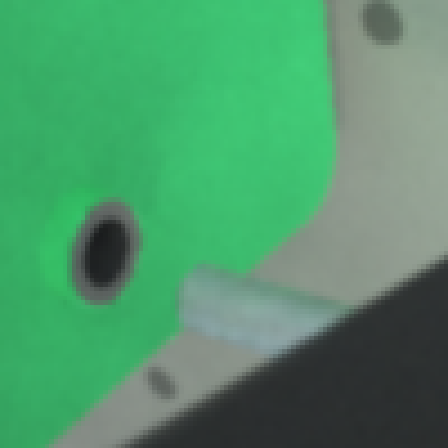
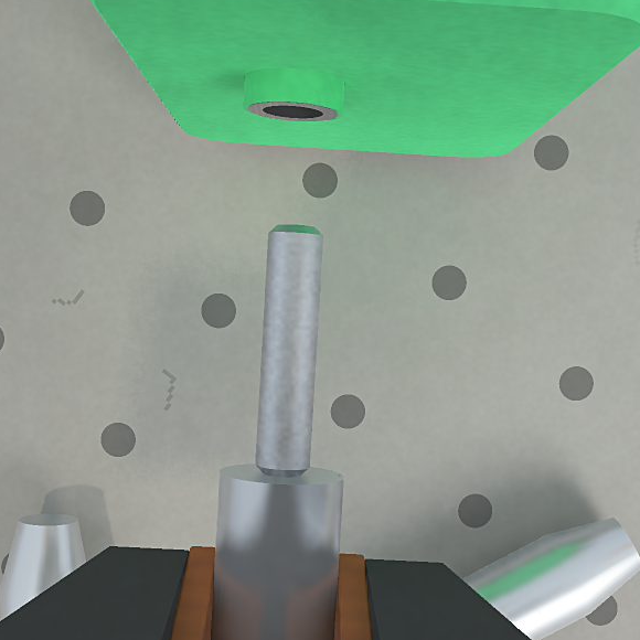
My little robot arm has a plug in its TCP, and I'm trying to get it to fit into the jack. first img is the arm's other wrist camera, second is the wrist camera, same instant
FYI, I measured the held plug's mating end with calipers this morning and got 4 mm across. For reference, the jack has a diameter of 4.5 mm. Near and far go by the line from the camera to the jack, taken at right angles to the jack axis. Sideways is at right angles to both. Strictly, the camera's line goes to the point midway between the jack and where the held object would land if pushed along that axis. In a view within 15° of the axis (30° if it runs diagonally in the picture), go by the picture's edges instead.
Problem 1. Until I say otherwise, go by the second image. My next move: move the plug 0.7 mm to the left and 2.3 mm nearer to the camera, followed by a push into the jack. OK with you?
Not yet. That move goes the wrong way. Move the plug 0.7 mm to the left and 2.3 mm further from the camera. Then slide it straight in.
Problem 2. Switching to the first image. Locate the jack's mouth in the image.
(106, 252)
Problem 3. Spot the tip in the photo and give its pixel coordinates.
(191, 294)
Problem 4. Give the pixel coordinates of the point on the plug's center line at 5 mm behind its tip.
(261, 316)
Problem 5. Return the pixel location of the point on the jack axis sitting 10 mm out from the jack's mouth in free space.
(234, 292)
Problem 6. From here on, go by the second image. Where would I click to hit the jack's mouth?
(292, 111)
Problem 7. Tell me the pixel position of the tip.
(296, 226)
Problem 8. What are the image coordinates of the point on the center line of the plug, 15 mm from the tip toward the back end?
(284, 432)
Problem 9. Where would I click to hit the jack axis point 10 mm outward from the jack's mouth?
(285, 247)
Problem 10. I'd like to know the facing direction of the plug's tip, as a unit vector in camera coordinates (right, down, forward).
[0.06, -1.00, -0.05]
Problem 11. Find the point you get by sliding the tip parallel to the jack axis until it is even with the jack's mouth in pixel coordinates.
(303, 105)
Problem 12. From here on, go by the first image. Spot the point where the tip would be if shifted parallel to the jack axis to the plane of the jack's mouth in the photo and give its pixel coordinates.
(80, 258)
